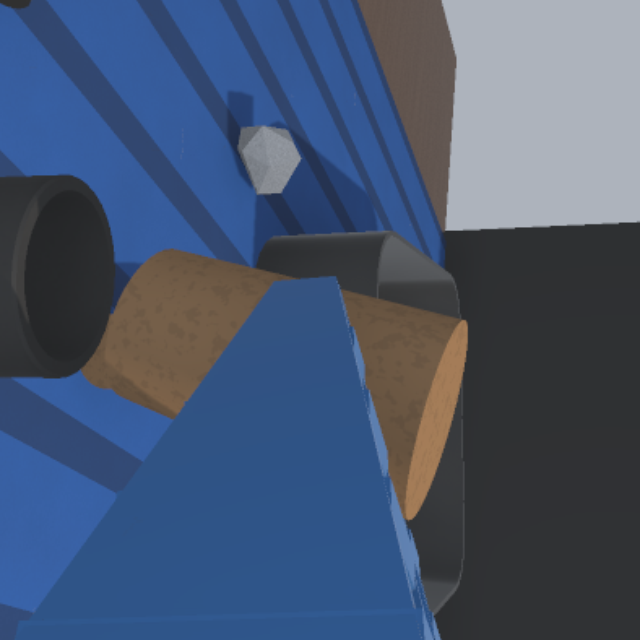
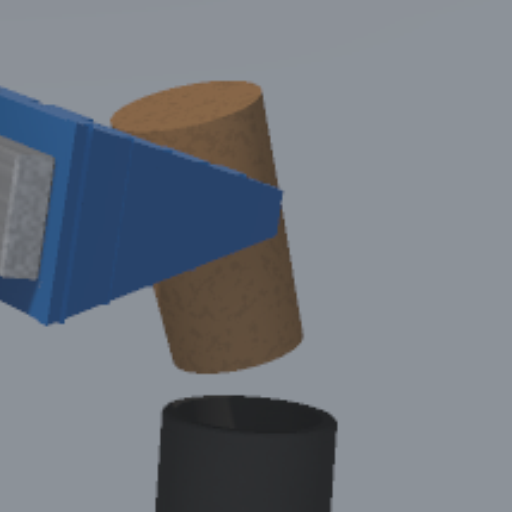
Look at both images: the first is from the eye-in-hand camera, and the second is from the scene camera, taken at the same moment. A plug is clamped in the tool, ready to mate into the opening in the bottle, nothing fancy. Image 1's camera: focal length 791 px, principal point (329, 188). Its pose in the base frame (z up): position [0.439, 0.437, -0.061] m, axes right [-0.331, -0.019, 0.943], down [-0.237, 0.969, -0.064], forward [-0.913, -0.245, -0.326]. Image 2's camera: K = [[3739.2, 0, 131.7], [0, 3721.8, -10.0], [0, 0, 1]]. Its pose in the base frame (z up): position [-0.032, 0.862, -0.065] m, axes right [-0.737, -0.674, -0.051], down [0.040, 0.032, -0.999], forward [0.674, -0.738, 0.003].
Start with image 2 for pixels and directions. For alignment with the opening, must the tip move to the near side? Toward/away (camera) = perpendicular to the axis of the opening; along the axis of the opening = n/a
No
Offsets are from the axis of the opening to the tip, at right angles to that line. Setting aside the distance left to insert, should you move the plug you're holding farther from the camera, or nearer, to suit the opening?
Farther
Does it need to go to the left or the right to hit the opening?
right
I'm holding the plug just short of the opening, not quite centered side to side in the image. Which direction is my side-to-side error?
Leftward.
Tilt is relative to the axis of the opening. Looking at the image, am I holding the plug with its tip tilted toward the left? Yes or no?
No
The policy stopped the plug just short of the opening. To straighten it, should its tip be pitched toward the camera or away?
Its tip should be pitched toward the camera.
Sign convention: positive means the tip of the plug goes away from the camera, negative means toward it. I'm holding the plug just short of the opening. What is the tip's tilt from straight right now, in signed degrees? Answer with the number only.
9
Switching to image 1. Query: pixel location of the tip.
(153, 322)
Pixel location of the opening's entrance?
(71, 274)
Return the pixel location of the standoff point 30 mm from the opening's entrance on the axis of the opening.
(287, 273)
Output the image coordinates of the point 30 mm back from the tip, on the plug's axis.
(362, 392)
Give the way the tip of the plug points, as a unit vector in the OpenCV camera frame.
[-0.91, -0.22, 0.34]
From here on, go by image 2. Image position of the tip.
(238, 347)
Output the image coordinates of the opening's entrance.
(249, 413)
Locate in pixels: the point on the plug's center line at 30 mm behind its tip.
(198, 165)
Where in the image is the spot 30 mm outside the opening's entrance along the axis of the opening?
(263, 224)
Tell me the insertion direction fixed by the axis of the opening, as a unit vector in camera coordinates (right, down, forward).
[-0.07, 0.99, 0.10]
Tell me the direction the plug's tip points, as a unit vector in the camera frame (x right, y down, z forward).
[0.21, 0.95, 0.23]
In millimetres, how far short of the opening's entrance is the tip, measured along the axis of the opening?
11 mm
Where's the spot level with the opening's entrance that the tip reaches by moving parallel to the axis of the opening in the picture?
(232, 421)
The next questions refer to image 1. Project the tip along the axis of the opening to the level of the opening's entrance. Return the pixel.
(74, 322)
